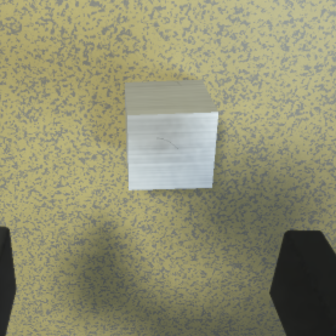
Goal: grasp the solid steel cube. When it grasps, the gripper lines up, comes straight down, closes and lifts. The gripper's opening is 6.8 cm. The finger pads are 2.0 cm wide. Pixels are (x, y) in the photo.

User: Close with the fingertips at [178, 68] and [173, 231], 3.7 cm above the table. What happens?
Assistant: The fingers miss it, and close on air.
